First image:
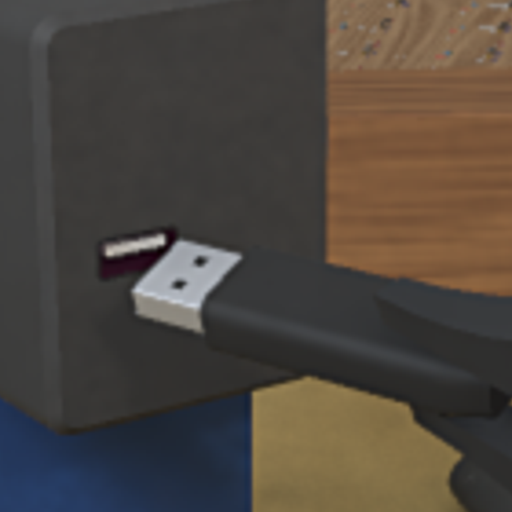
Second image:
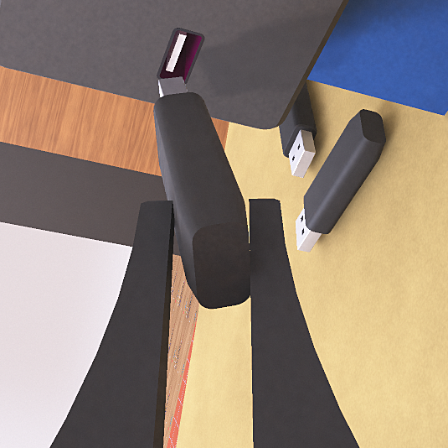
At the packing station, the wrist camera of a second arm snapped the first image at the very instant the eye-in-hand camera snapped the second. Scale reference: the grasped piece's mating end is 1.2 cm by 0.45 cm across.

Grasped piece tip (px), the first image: (158, 277)
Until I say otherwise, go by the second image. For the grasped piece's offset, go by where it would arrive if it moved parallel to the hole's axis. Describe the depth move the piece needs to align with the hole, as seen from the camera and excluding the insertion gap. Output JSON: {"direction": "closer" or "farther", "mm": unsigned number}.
{"direction": "closer", "mm": 3.2}
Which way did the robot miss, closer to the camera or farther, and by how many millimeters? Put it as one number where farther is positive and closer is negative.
+3.2 mm
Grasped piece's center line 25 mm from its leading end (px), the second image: (191, 167)
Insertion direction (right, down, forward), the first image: [-0.47, -0.31, 0.83]
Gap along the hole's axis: 10.7 mm
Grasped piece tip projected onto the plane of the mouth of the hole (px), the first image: (118, 258)
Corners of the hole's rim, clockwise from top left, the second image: (176, 29), (202, 36), (183, 83), (158, 77)
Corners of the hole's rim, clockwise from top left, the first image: (99, 244), (175, 228), (176, 262), (100, 278)
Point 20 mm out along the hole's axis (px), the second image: (175, 131)
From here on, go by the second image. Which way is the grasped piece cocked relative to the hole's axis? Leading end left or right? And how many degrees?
8 deg left
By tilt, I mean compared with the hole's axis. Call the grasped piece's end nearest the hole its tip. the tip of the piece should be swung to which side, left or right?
right
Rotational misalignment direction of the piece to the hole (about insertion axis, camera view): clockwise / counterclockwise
counterclockwise
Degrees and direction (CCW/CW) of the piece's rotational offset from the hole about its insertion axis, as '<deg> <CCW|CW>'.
20 CCW
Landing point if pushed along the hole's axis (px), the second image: (176, 69)
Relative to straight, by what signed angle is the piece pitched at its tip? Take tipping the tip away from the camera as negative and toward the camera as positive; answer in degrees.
-22°
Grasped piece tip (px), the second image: (173, 107)
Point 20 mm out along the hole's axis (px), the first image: (215, 289)
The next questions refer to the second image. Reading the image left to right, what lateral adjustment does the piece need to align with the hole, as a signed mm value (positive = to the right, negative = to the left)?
+0.6 mm
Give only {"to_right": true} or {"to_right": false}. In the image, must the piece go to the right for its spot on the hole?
{"to_right": true}
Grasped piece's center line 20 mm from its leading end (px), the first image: (282, 309)
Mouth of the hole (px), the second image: (180, 57)
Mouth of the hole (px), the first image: (138, 253)
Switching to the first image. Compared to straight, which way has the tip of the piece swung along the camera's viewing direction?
Toward the camera
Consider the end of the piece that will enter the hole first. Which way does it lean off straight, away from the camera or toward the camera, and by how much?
Toward the camera, 21°
